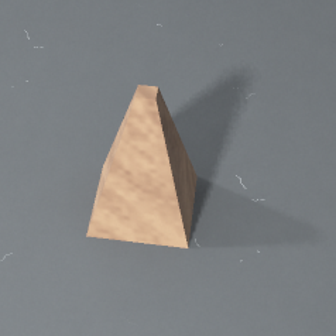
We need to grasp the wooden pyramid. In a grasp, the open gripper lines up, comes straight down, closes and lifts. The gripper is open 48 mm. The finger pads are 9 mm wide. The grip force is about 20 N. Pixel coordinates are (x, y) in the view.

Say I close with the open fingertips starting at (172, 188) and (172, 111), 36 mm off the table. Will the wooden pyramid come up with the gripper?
Yes
